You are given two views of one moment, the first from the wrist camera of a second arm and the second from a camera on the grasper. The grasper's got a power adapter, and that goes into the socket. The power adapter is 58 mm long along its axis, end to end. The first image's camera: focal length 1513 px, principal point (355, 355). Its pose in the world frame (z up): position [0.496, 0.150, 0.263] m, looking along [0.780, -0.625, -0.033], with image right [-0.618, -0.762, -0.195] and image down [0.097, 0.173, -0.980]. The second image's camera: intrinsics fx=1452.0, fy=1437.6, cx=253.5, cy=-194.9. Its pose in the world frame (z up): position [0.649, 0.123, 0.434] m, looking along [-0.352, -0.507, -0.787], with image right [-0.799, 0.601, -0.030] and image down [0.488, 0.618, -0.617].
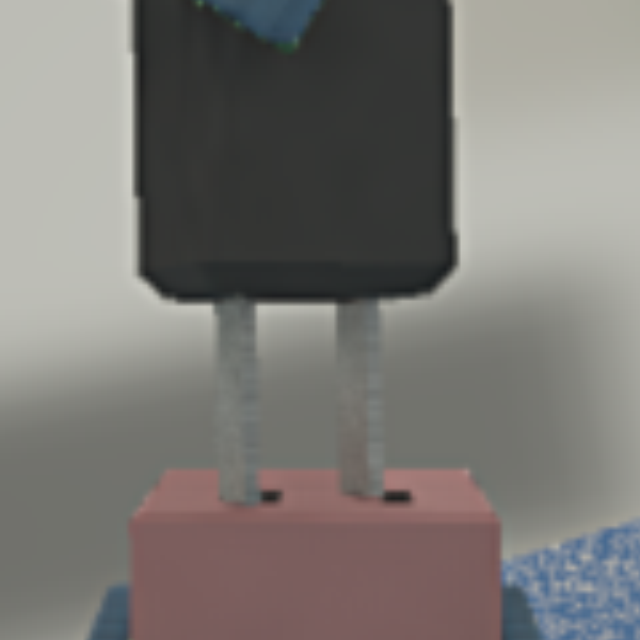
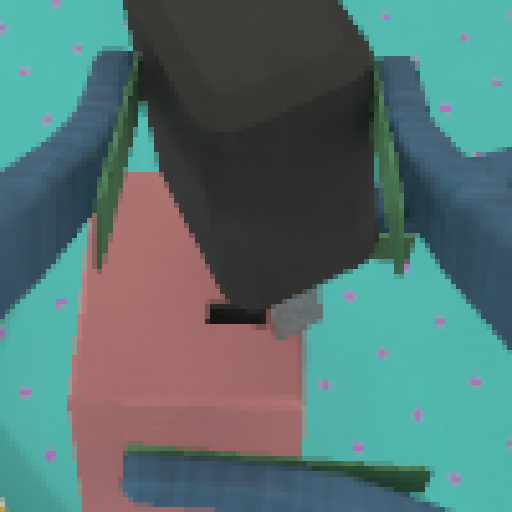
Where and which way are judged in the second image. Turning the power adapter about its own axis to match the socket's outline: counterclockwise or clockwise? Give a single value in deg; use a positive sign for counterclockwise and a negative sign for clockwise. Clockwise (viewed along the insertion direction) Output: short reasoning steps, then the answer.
Across its tip, its midline runs from (254, 298) to (298, 277)
Matched to the socket, that would run from (252, 288) to (300, 287)
So it's rolled about 26° counterclockwise
So: -26
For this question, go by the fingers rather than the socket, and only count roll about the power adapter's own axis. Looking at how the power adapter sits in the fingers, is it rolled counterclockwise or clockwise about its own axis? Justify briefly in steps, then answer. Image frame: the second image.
Across its tip, its midline runs from (254, 298) to (298, 277)
Square in the fingers, that would run from (252, 288) to (300, 287)
So it's rolled about 26° counterclockwise
So: counterclockwise
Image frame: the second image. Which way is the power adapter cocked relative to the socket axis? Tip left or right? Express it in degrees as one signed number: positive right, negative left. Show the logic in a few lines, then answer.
Tip at (276, 287)
50 mm back along its center line: (244, 47)
If it were straight, that would be at (286, 37)
The difference has a component of 42.0 px left
At about 9.32 px/mm, that's 42.0 / 9.32 = 4.5 mm
Its back end leans asin(4.5 / 50) = 5° that way, so its tip points right
So: 5
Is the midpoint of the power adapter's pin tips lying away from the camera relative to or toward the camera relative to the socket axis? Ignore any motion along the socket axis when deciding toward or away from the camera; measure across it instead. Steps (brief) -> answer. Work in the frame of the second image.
The second image: tip at (276, 287), socket at (238, 270)
The first image: tip at (301, 500), socket at (330, 497)
Let g be the gap along the axis, d the offset away from the second image's camera, and s the offset to the right in the second image
s ≈ 5.0 mm
In the second image it looks -2.2 mm out along the axis: 0.52 g + 0.85 d - 0.02 s = -2.2
In the first image it looks -0.3 mm out along the axis: 0.99 g - 0.16 s = -0.3
Solving: g = 0.5 mm, d = -2.8 mm
So: toward
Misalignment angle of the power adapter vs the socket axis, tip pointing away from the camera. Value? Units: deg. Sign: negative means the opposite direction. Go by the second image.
1
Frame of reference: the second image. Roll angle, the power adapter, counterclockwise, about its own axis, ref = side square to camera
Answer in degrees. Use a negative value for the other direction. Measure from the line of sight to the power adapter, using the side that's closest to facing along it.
19
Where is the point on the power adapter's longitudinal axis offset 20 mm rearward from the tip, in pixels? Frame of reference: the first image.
(297, 287)
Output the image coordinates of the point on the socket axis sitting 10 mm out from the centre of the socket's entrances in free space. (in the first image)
(331, 395)
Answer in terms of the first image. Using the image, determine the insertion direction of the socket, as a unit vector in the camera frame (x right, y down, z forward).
[0.00, 1.00, 0.07]
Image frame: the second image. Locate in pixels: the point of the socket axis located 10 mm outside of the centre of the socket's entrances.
(239, 227)
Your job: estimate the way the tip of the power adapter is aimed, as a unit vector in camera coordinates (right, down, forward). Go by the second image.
[0.08, 0.74, 0.66]
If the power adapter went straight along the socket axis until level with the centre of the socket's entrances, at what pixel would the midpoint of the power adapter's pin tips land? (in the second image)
(276, 290)
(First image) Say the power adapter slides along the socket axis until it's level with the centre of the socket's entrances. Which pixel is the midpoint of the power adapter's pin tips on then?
(301, 506)
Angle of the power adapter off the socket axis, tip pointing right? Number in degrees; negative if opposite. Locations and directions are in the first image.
1
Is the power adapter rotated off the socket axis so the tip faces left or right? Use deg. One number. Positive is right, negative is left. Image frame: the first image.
1
